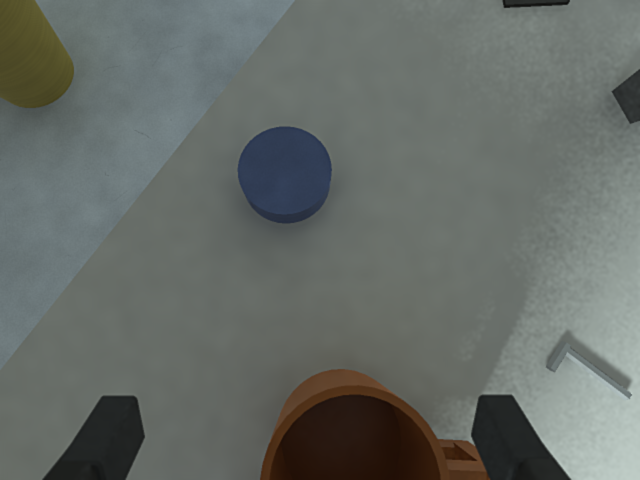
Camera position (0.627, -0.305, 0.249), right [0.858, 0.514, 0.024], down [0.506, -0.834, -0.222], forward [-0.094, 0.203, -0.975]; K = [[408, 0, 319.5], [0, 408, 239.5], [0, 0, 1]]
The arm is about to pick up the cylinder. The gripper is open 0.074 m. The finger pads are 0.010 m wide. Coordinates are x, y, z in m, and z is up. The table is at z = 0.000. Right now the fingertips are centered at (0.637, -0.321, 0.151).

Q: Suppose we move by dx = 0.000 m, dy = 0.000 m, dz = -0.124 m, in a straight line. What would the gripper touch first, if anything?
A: The mug

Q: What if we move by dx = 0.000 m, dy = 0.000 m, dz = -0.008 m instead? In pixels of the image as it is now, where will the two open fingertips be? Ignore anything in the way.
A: (155, 409) and (460, 408)

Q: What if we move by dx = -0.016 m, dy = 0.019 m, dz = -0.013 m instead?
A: (154, 309) and (432, 309)
